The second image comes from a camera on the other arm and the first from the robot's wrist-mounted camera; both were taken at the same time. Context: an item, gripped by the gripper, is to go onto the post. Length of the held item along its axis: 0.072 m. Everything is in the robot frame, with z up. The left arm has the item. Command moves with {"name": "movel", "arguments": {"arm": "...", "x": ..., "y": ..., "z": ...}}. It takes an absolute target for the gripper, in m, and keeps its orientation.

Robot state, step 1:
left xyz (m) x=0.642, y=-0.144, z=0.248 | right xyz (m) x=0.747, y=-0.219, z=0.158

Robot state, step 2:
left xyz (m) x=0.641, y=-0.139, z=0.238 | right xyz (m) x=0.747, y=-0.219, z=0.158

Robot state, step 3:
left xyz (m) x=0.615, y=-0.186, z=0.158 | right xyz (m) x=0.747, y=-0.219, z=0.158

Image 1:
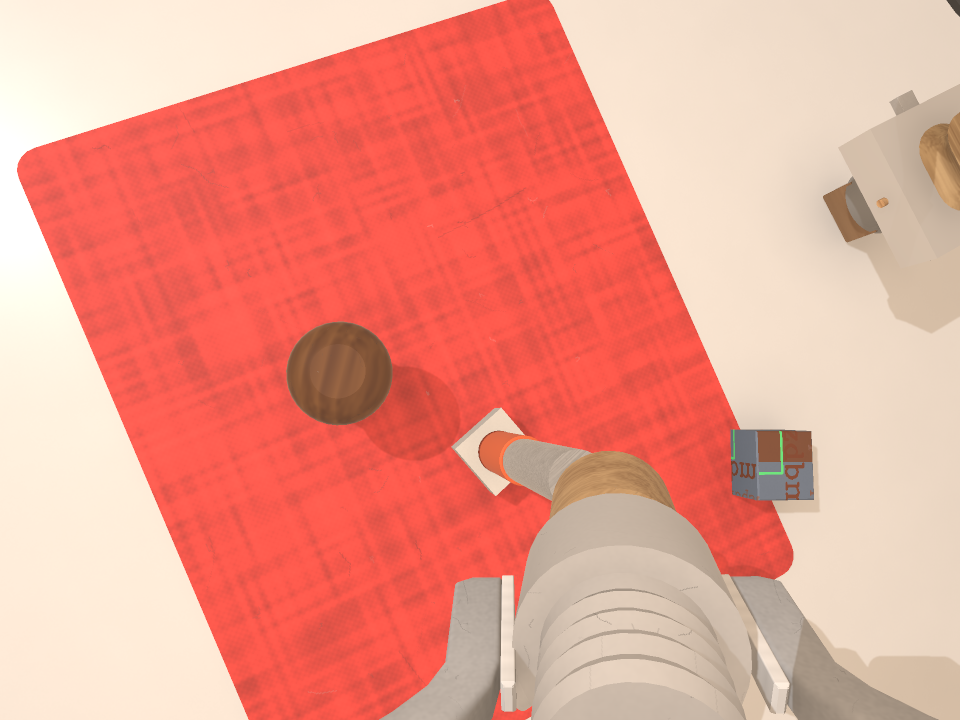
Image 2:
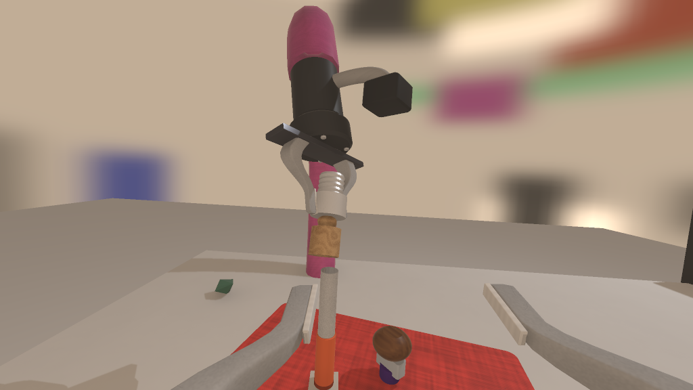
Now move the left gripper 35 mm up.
{"name": "movel", "arguments": {"arm": "left", "x": 0.615, "y": -0.186, "z": 0.193}}

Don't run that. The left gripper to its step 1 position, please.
{"name": "movel", "arguments": {"arm": "left", "x": 0.642, "y": -0.144, "z": 0.248}}
